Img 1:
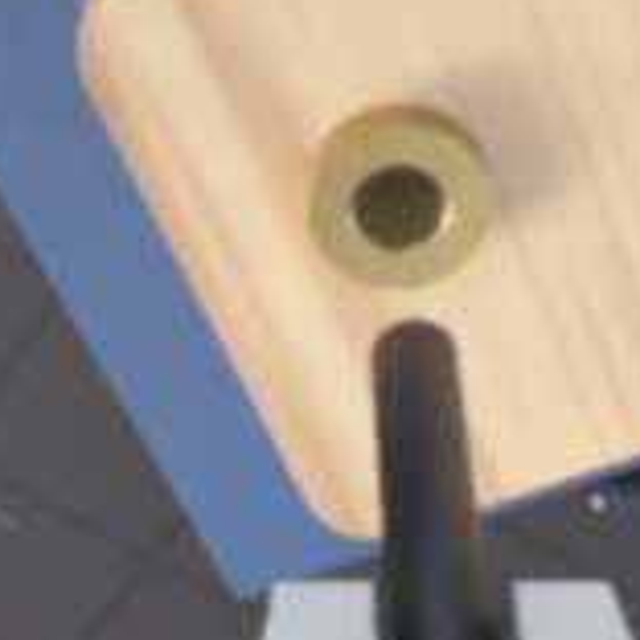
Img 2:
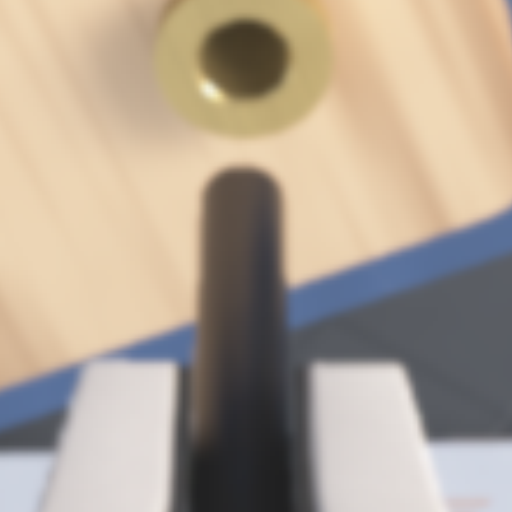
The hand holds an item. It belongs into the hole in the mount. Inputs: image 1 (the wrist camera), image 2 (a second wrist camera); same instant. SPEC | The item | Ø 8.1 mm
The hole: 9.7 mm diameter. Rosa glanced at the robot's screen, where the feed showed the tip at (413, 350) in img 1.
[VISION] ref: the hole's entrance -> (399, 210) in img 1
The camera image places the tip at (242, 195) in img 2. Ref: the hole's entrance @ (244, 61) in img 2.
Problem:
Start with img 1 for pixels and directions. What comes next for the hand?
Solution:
It's lined up and straight, so push it straight in.
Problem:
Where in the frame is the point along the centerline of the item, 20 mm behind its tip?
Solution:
(425, 483)
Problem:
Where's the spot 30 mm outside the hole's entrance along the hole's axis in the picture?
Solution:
(415, 379)
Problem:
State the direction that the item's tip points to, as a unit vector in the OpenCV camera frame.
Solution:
[0.00, -0.65, 0.76]
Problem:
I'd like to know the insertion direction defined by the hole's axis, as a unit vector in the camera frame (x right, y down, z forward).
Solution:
[0.00, -0.65, 0.76]
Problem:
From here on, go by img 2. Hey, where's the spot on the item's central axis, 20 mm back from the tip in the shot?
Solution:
(241, 315)
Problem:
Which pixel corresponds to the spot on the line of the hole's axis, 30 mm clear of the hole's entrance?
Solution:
(242, 213)
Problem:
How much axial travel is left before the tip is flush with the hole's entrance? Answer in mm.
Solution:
26.1 mm
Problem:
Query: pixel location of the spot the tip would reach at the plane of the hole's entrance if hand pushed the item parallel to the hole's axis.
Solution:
(244, 65)
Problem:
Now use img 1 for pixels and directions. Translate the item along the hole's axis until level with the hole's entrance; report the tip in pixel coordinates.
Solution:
(399, 206)
